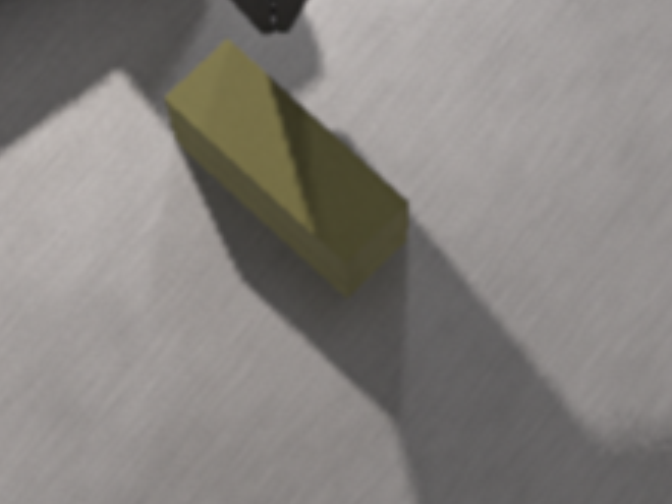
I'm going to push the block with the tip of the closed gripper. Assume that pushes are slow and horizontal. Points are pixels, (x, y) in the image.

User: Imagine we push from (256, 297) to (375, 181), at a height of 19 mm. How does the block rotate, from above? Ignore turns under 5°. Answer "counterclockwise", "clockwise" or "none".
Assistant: counterclockwise
